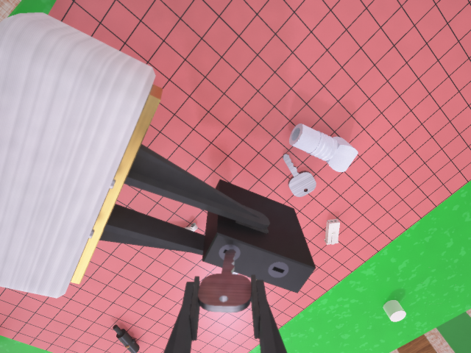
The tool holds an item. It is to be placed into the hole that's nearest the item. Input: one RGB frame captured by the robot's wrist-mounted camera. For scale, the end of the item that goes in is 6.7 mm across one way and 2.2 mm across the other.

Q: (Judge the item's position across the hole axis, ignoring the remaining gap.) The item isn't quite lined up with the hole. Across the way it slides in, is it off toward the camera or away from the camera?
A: toward
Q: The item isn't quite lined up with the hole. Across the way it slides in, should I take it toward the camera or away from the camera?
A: away
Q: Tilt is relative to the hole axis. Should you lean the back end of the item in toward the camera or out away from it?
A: away
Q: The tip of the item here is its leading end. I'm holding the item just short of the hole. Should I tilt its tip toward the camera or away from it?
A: Toward the camera.
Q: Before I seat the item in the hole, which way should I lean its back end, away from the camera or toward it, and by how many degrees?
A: Away from the camera, by 10 degrees.
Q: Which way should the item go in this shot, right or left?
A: It should go left.
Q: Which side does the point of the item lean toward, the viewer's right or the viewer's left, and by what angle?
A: The viewer's right, 5°
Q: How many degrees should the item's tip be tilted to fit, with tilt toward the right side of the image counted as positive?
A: -5°
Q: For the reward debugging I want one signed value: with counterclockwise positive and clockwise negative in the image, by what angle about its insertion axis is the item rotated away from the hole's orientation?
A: 25°
